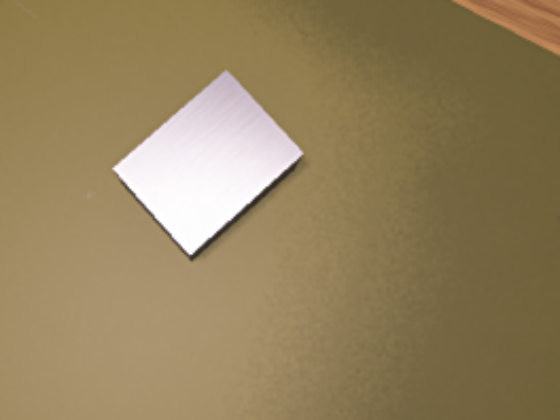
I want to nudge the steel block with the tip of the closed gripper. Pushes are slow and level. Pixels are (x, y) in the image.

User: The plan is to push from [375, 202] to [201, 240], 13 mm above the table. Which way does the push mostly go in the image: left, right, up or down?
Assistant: left

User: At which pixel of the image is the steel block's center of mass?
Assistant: [208, 169]

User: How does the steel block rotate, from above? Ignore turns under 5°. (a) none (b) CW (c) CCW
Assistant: b
